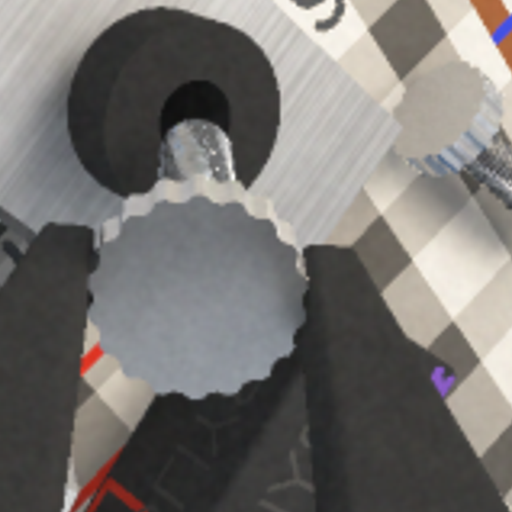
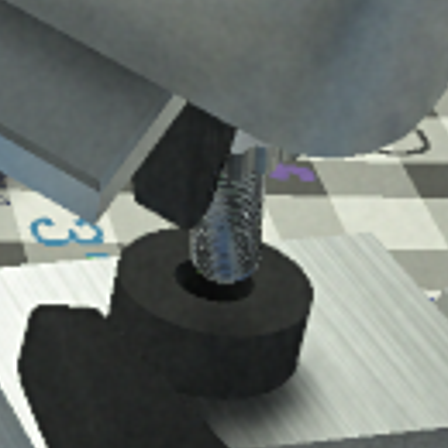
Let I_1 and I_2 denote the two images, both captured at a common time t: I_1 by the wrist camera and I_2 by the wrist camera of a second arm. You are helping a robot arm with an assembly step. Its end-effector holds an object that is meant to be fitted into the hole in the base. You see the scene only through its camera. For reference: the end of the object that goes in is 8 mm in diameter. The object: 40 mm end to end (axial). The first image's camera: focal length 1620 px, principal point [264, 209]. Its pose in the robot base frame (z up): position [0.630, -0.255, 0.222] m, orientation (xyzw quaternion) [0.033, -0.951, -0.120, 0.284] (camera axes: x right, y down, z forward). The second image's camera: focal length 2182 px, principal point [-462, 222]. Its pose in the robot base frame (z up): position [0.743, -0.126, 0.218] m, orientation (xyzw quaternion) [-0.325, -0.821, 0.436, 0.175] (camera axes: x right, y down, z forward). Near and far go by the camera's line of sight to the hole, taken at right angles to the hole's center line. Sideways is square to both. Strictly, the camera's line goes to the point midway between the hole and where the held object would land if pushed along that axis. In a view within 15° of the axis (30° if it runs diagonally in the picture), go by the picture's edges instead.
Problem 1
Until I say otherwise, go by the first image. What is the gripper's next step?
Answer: Swing the object's rear end 16.4 degrees up in the image and 25.3 degrees farther from the camera, pivoting on its tip. Shift the object 0.0032 m up in the image and 0.0024 m farther from the camera. Then slide it straight in.

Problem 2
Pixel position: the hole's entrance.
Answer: [195, 120]

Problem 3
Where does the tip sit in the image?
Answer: [195, 152]

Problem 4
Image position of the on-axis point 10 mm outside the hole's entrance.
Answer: [241, 139]

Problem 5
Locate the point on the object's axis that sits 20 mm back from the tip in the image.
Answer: [196, 217]

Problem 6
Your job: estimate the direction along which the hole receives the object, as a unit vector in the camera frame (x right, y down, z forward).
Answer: [-0.53, -0.25, 0.81]

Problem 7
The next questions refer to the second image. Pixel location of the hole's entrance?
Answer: [214, 279]

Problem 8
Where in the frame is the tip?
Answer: [225, 255]

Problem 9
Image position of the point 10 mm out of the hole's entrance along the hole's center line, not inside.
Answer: [229, 210]

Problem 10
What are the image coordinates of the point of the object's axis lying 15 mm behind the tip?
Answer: [227, 192]

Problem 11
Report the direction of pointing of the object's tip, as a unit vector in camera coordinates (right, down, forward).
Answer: [0.25, 0.48, 0.84]

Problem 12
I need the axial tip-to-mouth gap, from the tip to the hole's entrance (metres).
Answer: 0.0064

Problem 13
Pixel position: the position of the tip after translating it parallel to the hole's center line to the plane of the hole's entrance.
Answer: [216, 298]

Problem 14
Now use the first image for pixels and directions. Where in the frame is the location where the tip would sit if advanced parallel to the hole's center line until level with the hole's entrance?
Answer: [167, 140]

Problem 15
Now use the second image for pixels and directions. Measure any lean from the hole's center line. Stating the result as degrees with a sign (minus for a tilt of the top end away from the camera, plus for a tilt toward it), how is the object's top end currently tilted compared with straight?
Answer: +29.5°
